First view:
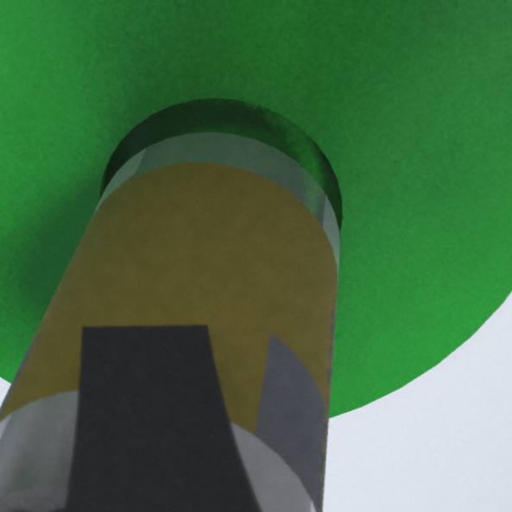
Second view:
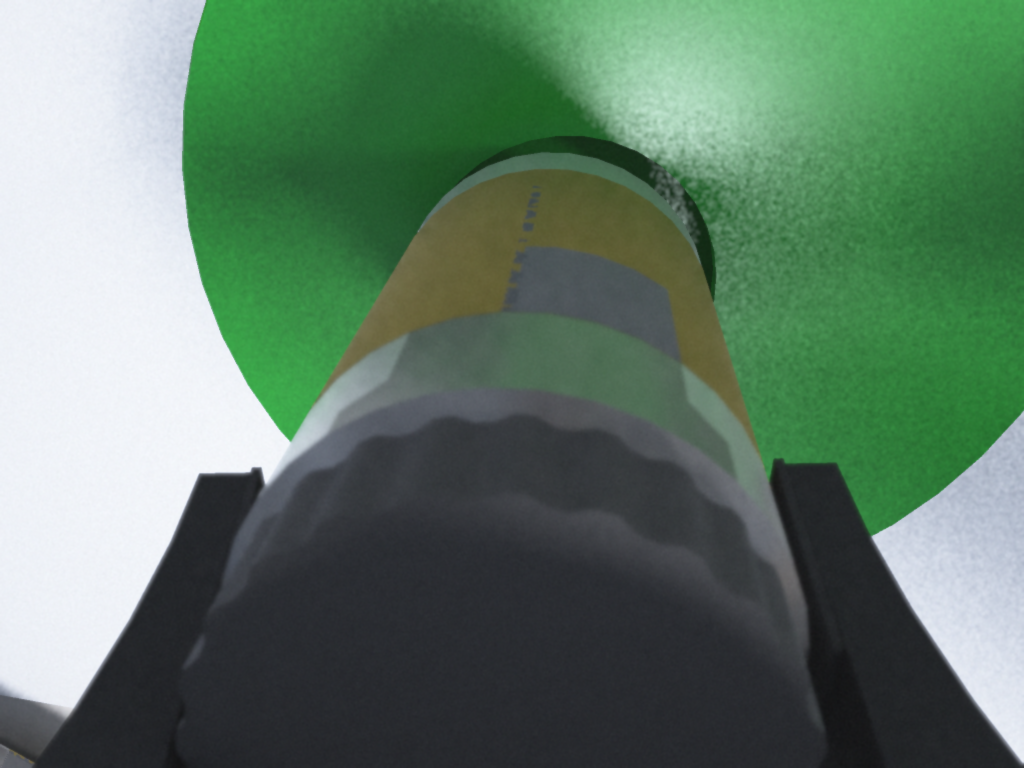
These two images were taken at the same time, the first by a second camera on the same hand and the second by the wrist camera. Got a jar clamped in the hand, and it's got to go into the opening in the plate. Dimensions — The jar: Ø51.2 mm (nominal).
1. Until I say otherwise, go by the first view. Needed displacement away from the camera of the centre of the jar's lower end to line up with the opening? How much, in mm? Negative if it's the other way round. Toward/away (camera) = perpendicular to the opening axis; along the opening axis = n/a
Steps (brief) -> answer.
The first view: leading end at (215, 239), opening at (217, 215)
The second view: leading end at (552, 300), opening at (566, 285)
Let g be the gap along the axis, d the offset away from the first view's camera, and s the offset to the right in the first view
s ≈ 1.0 mm
In the first view it looks 5.0 mm out along the axis: 0.48 g + 0.88 d = 5.0
In the second view it looks -2.5 mm across the axis (right is positive): -0.97 d - 0.23 s = -2.5
Solving: g = 6.1 mm, d = 2.3 mm
=> -2.3

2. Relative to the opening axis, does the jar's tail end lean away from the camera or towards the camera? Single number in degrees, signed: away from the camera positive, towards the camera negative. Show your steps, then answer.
Leading end at (215, 239)
20 mm back along its center line: (200, 294)
If it were straight, that would be at (202, 290)
The difference has a component of 3.9 px away from the camera
At about 4.28 px/mm, that's 3.9 / 4.28 = 0.9 mm
Its tail end leans asin(0.9 / 20) = 3° that way, so its leading end points towards the camera
=> 3
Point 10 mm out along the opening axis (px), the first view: (211, 238)
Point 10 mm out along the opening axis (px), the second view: (567, 305)
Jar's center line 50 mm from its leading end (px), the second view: (536, 429)
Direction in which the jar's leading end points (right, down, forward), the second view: [0.08, -0.40, 0.91]
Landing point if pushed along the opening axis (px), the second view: (552, 288)
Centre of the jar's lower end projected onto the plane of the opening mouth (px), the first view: (219, 225)
